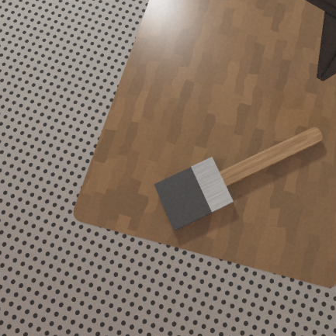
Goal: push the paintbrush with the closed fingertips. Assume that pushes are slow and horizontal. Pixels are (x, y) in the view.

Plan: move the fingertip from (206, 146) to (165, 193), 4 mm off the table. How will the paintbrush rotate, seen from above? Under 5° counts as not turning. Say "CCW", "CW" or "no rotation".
CCW
